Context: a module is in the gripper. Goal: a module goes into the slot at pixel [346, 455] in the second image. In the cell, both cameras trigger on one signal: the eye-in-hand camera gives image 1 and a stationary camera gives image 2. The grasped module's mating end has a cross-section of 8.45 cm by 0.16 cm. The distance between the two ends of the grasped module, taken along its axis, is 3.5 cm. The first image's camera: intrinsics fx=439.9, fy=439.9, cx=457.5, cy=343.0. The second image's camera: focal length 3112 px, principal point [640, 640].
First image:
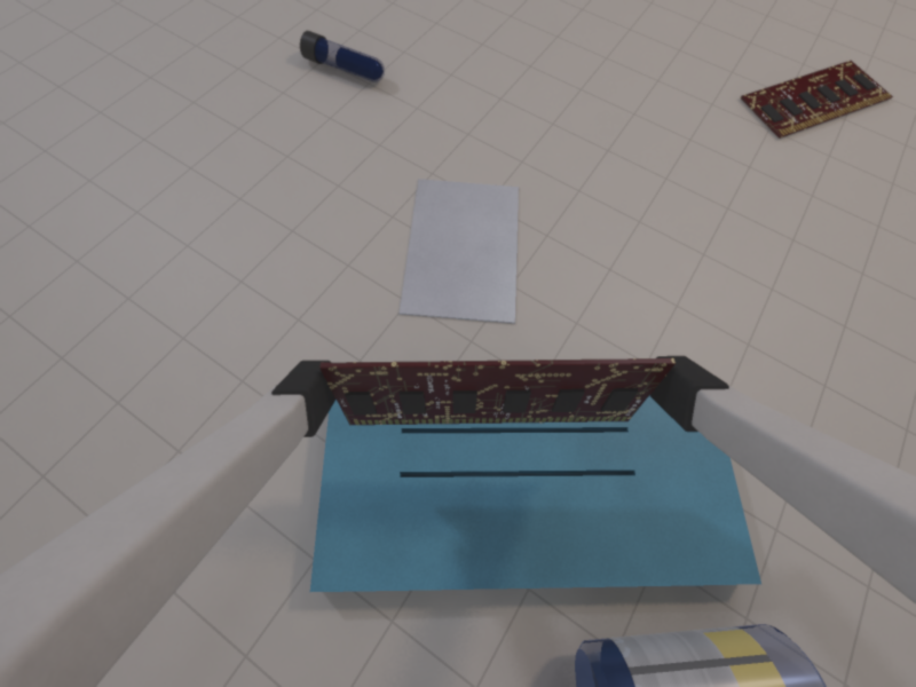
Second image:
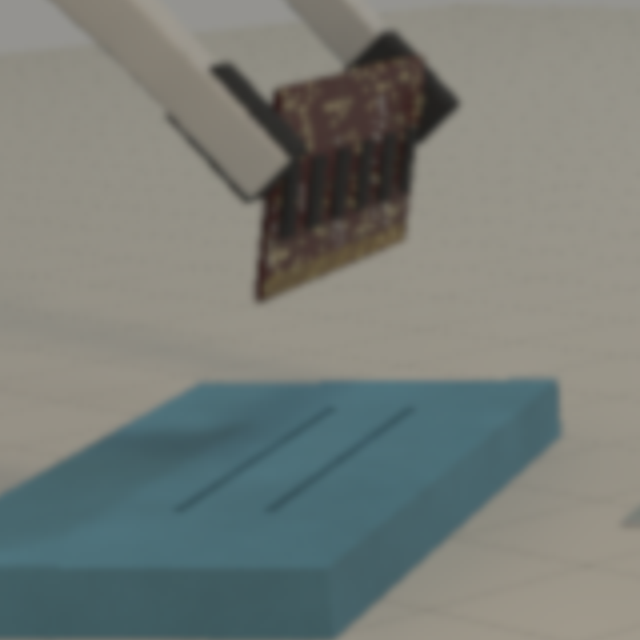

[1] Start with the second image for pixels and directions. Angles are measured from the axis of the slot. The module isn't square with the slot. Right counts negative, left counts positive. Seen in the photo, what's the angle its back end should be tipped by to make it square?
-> 10.1°
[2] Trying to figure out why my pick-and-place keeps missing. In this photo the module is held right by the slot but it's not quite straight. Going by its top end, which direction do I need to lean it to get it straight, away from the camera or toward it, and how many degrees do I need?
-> Away from the camera, 1.6°
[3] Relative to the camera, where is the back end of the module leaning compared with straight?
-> Toward the camera
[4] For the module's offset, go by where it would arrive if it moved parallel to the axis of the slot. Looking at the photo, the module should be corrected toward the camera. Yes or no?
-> Yes
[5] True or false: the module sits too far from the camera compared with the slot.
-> True
